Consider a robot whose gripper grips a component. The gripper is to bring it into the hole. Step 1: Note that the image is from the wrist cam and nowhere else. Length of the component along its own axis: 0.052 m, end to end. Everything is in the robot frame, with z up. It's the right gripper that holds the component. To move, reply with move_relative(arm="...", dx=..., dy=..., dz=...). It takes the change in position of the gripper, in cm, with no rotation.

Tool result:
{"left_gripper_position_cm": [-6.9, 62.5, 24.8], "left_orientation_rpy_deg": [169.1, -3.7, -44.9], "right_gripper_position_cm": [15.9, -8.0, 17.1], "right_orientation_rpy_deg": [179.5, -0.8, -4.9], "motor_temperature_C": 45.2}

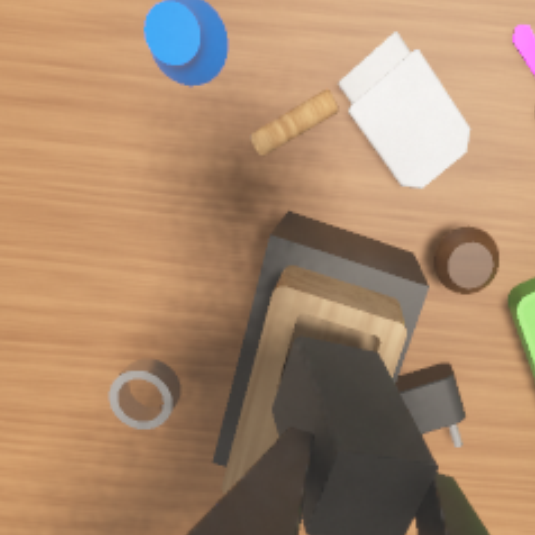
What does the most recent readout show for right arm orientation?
[179.5, -0.8, -4.9]
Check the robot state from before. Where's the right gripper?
[15.9, -8.0, 17.1]
